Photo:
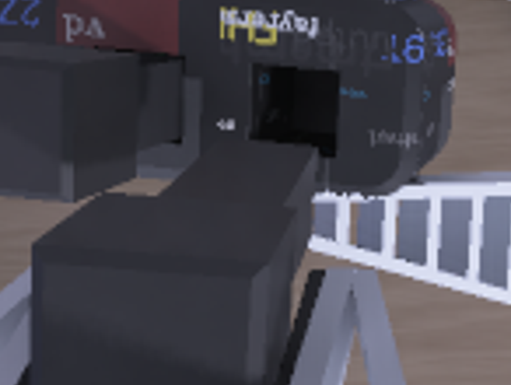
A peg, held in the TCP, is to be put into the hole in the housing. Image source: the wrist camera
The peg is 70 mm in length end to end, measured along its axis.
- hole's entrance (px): (293, 110)
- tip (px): (267, 187)
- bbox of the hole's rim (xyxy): [248, 62, 339, 158]
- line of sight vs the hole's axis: 14 degrees

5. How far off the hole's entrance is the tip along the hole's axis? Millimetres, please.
Can't tell exactly from nearly end-on: roughly 24 to 45 mm. A side view would help.
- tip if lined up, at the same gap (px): (231, 135)

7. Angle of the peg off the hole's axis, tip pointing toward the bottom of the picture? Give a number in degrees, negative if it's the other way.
-2

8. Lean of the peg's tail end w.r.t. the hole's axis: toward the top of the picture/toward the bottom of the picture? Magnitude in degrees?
2 degrees down

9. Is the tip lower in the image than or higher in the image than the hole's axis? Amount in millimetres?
6 mm lower

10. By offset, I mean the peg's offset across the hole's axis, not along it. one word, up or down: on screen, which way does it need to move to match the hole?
up

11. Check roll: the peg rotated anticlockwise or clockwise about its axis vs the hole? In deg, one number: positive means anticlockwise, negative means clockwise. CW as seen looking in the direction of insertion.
-1

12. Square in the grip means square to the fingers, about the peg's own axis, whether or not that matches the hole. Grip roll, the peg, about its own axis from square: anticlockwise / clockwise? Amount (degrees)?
5 degrees clockwise

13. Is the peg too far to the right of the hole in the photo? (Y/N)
Y

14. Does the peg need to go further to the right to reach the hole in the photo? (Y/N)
N

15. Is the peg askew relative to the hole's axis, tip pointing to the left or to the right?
left

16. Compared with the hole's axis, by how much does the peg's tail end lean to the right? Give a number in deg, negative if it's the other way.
7
